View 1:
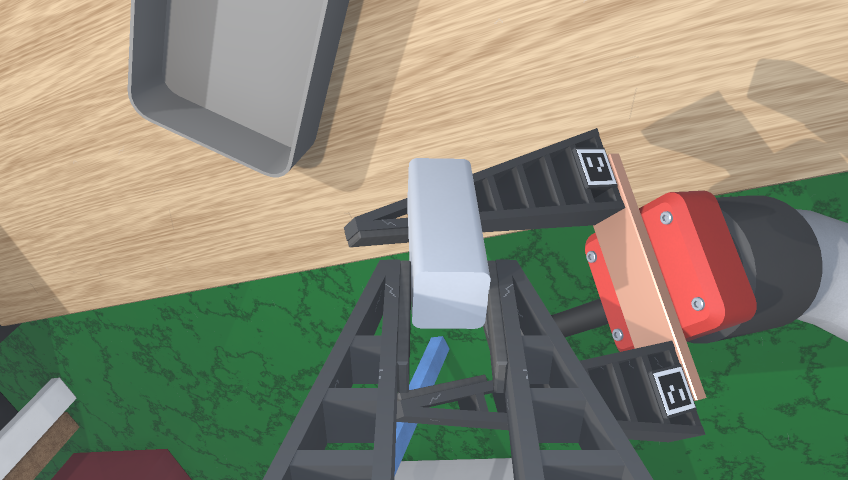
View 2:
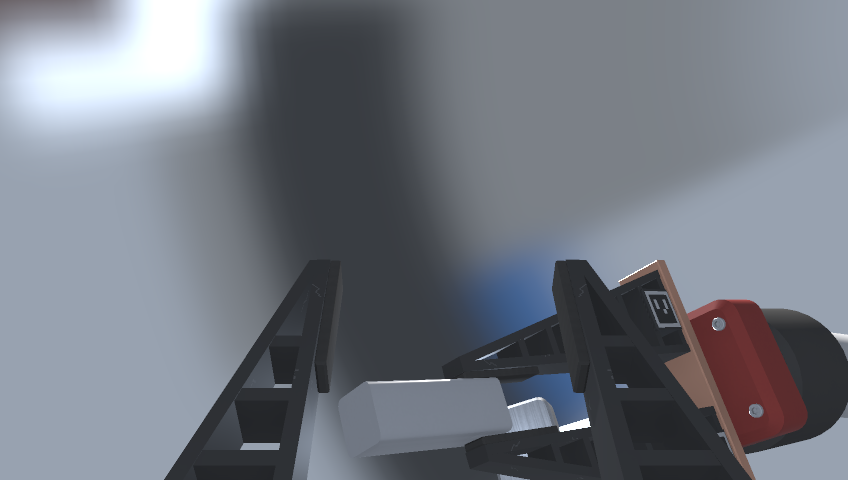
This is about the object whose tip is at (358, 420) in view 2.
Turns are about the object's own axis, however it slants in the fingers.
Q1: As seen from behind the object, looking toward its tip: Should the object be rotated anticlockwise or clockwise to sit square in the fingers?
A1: anticlockwise
